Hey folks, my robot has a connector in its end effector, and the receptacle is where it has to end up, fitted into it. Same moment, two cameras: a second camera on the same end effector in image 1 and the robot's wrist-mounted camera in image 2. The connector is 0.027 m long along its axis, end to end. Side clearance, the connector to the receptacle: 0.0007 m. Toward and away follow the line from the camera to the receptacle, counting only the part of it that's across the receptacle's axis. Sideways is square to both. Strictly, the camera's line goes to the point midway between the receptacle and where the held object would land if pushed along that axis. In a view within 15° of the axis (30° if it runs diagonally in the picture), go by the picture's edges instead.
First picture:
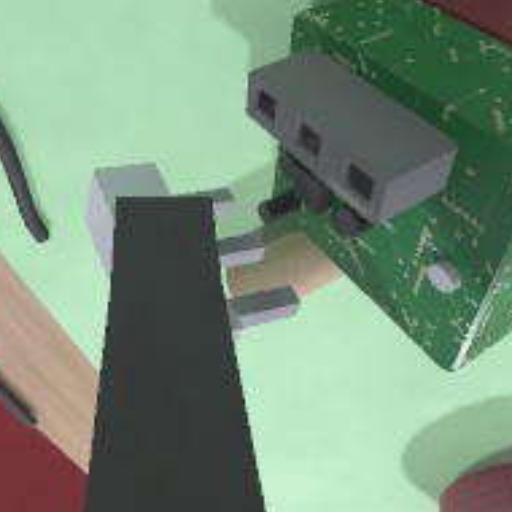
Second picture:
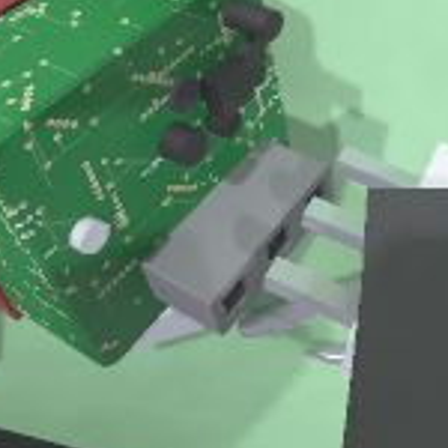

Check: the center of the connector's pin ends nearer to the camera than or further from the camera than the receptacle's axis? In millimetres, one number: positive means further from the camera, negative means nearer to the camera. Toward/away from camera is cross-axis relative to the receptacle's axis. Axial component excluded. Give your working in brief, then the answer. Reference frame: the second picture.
The second picture: leading end at (307, 211), receptacle at (279, 245)
The first picture: leading end at (258, 246), receptacle at (307, 141)
Let g be the gap along the axis, d the offset away from the second picture's camera, and s the offset downward in the second picture
s ≈ -7.0 mm
In the second picture it looks 1.5 mm out along the axis: 0.89 g + 0.45 d + 0.01 s = 1.5
In the first picture it looks 13.6 mm across the axis (down is positive): -0.92 d + 0.38 s = 13.6
Solving: g = 10.7 mm, d = -17.7 mm
Answer: -17.7
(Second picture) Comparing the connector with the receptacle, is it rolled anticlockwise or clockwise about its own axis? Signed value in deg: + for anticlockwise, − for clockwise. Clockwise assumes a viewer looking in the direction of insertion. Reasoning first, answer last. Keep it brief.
Across its leading end, its midline runs from (264, 282) to (343, 151)
Matched to the receptacle, that would run from (264, 284) to (344, 149)
So it's rolled about 3° clockwise
Answer: -3
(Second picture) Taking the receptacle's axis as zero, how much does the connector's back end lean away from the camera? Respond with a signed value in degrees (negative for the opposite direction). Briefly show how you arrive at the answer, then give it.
If it were straight, the connector would be seen about 64° from end-on
It's seen about 79° from end-on
Its back end leans 79 - 64 = 15° further from the camera, so its leading end points nearer to the camera
Answer: 15
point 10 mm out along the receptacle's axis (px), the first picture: (261, 162)
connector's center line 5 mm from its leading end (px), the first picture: (234, 250)
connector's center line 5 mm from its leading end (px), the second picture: (336, 223)
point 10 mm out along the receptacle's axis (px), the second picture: (324, 267)
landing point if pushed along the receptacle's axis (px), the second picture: (254, 186)
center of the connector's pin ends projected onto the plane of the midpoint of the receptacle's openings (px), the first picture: (303, 223)
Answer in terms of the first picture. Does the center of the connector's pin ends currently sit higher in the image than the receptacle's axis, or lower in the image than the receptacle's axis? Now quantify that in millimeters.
12.6 mm lower
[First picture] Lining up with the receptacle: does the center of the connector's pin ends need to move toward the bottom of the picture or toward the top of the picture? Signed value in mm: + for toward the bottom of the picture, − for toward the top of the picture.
-12.6
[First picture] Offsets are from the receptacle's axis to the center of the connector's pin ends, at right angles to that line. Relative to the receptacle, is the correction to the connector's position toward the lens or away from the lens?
Toward the lens
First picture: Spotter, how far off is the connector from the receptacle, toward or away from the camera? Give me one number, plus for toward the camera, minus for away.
-14.0 mm
